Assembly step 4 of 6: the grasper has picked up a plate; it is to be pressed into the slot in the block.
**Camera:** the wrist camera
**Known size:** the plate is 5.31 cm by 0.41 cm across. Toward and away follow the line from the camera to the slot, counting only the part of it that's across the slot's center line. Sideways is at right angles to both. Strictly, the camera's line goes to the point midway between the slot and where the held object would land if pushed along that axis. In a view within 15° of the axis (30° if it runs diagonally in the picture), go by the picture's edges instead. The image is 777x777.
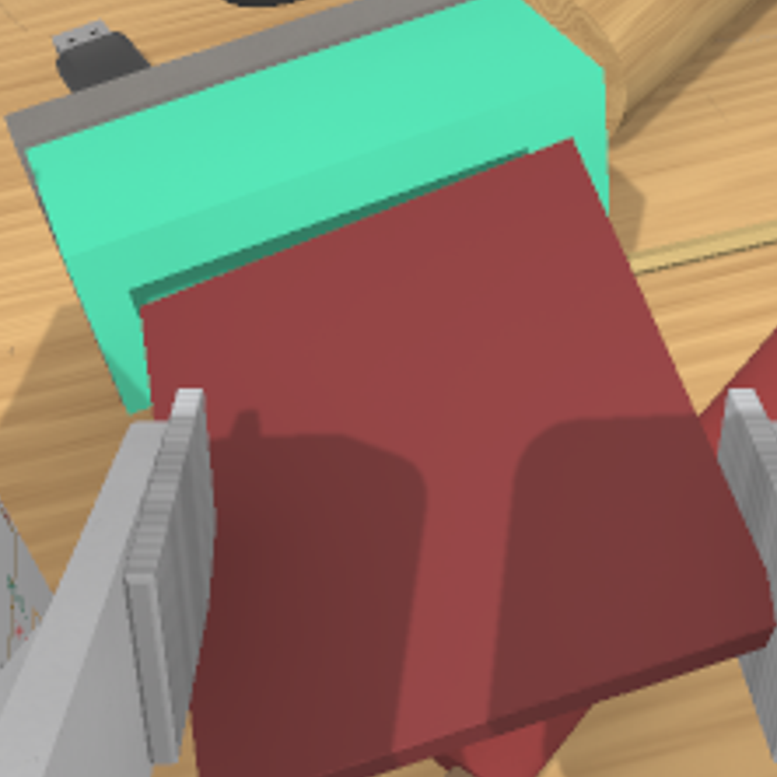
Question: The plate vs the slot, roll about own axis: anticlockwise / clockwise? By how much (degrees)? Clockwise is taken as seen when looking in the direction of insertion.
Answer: anticlockwise, 12°

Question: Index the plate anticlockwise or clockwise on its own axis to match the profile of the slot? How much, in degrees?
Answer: clockwise, 12°

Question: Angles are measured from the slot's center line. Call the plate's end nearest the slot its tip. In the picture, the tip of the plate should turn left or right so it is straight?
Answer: left

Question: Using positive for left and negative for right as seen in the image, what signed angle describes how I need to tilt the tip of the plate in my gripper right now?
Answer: 13°

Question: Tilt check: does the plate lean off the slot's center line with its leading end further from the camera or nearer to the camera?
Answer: nearer

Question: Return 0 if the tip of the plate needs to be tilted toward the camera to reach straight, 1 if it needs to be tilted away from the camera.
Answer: 1

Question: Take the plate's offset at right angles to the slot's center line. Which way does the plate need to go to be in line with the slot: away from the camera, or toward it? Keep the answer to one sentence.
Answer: It needs to go away from the camera.

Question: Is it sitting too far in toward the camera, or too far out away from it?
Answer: Too far in toward the camera

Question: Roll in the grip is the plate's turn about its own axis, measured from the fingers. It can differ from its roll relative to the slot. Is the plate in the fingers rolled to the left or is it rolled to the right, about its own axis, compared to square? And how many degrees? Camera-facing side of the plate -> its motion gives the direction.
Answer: left, 18°
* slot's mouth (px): [336, 231]
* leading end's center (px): [355, 234]
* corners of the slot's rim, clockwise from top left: [127, 290], [528, 147], [531, 176], [138, 318]
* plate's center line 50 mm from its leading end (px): [458, 606]
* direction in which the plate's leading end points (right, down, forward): [-0.21, -0.79, 0.58]
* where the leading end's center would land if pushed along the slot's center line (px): [324, 188]
